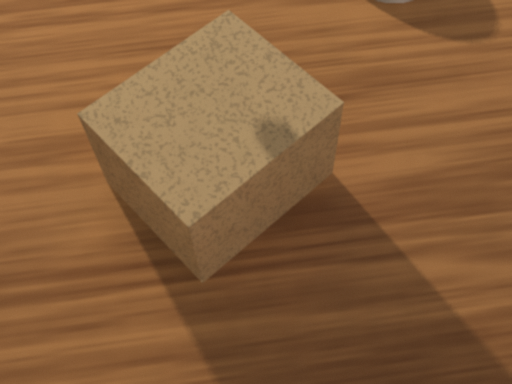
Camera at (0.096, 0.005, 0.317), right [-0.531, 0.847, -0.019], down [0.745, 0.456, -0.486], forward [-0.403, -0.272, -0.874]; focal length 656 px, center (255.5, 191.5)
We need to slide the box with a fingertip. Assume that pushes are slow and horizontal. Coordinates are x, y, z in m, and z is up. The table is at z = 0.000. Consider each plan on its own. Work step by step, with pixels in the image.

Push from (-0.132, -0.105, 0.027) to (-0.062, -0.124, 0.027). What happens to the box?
Center of mass: (215, 145)
Path: (315, 54) to (219, 126)
Looking along the push, its line passes 0.011 m right of the center of mass.
Pushing on the right turns it counterclockwise.
Answer: It slides, and turns counterclockwise by about 10° (seen from above).

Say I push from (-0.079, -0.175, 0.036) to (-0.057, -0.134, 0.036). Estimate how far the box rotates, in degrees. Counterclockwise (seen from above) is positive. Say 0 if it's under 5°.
Center of mass: (215, 145)
Path: (160, 55) to (198, 114)
The line of the push goes through the center of mass.
That leaves almost no lever to turn it.
Answer: 0
